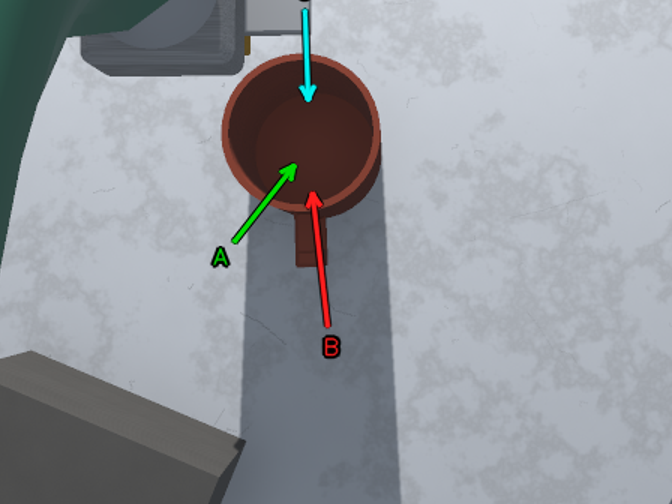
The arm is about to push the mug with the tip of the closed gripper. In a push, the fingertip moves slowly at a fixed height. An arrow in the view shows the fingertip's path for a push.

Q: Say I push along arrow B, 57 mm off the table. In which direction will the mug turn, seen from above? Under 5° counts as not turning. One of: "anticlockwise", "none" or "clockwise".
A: none
